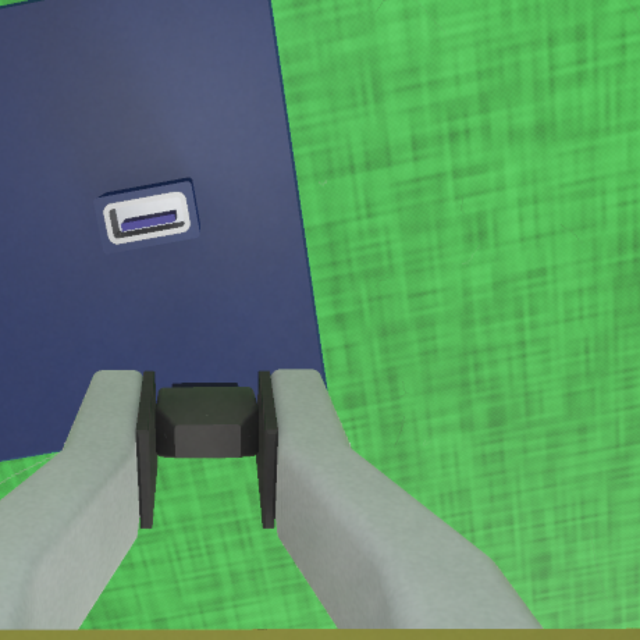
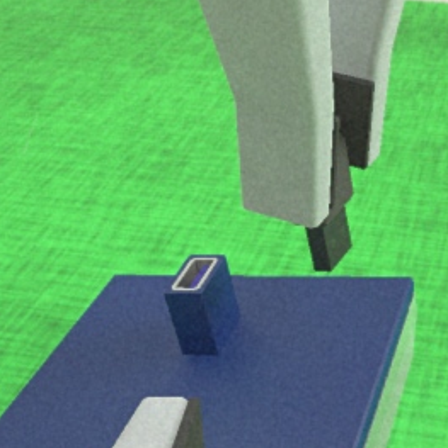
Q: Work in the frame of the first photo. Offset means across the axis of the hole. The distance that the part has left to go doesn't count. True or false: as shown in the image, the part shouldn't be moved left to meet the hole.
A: False
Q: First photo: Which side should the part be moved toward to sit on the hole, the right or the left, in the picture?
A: left
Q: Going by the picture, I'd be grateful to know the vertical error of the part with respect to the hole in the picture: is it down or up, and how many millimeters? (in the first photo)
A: Down, 31 mm
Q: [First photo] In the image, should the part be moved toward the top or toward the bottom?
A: Top
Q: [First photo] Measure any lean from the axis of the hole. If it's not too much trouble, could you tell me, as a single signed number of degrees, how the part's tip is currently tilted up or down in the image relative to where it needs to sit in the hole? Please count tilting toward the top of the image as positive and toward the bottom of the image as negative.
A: -3°
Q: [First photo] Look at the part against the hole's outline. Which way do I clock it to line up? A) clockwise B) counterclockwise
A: B
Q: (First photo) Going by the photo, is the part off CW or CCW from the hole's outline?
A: It's off 10° CW.
